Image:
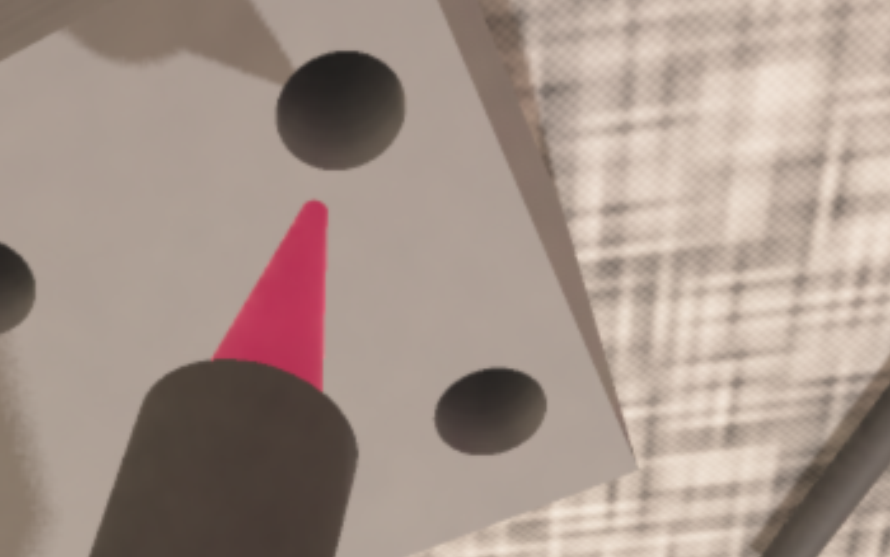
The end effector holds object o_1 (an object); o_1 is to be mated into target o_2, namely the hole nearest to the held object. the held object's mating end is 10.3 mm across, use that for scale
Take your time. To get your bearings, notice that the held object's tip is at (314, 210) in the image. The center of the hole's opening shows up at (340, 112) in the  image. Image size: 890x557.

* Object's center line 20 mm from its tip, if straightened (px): (333, 367)
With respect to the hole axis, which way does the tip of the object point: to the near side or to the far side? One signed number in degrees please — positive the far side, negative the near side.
-5
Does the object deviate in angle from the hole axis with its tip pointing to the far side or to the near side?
Near side
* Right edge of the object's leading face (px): (327, 210)
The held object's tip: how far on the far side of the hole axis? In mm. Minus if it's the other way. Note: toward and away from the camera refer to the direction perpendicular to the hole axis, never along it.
2
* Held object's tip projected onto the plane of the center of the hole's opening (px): (306, 136)
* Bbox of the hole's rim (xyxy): [275, 50, 406, 170]
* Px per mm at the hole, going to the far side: 11.1
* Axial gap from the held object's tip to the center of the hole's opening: 11 mm
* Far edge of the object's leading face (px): (316, 221)
